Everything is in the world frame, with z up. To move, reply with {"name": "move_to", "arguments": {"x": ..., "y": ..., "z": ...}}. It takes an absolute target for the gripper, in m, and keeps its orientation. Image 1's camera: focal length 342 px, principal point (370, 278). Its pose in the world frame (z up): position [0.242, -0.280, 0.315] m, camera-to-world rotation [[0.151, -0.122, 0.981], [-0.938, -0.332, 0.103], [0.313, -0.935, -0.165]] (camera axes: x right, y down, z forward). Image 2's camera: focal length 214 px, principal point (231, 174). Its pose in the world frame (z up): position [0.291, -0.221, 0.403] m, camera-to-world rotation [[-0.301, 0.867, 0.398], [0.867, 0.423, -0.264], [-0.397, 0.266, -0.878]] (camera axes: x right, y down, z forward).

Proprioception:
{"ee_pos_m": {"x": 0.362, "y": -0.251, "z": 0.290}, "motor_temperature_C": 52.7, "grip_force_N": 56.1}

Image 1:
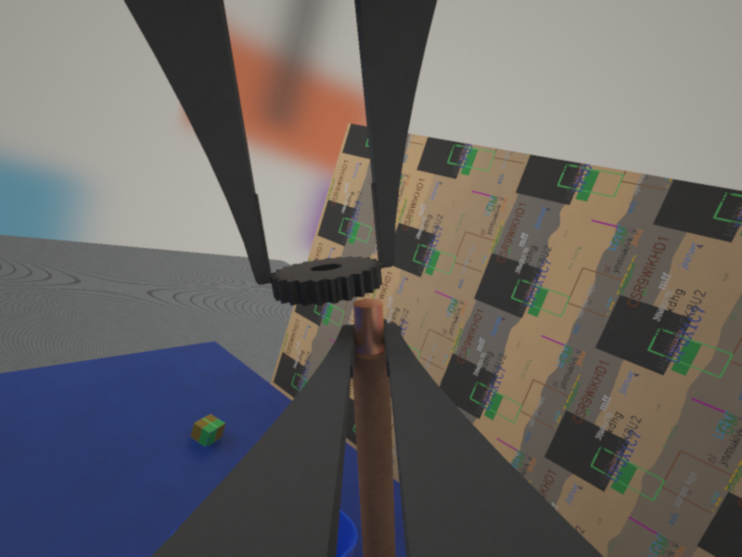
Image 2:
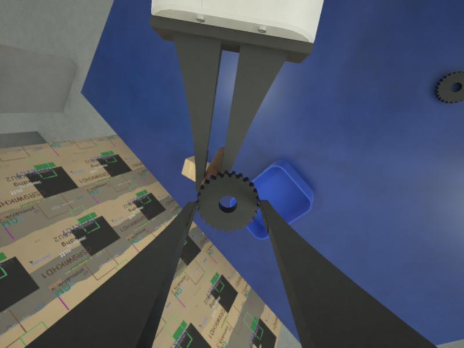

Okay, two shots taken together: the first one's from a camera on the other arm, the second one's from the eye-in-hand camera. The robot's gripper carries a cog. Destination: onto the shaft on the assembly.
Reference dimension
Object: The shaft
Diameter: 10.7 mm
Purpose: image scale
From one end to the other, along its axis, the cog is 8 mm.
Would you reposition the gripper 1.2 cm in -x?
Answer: {"name": "move_to", "arguments": {"x": 0.350, "y": -0.251, "z": 0.290}}

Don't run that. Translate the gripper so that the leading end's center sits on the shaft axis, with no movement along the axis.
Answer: {"name": "move_to", "arguments": {"x": 0.360, "y": -0.265, "z": 0.295}}
